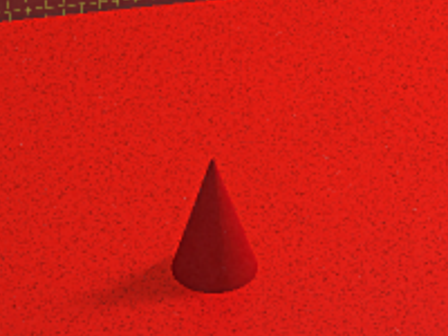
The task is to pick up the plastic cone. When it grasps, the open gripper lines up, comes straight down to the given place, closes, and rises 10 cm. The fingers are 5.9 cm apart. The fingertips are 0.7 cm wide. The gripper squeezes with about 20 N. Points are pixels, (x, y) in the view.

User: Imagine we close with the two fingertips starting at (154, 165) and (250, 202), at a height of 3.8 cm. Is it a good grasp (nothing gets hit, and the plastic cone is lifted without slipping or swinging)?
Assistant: No
